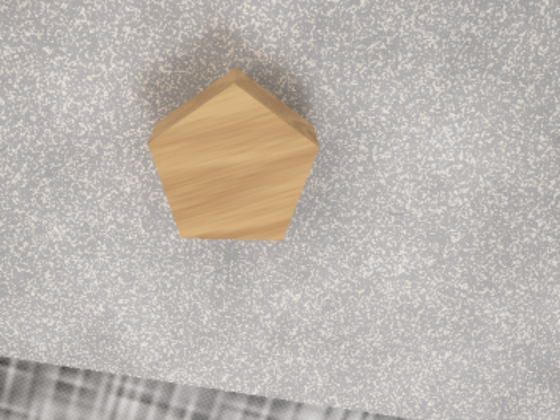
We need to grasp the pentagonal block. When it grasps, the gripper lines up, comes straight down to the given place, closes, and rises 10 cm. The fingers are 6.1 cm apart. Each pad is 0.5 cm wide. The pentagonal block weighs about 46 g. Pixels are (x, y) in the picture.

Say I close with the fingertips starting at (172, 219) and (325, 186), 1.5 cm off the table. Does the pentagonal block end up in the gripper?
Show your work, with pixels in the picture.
Way in: clear.
The fingers overlap it by 1.5 cm from their tips.
Width at the pads: 4.6 cm
Once gripped, the pads press on it about 20° from head-on.
Weight: about 46 g
Center of mass: (233, 160), 1.8 cm horizontally from the middle of where it's gripped
The pads can hold that.
Answer: Yes.
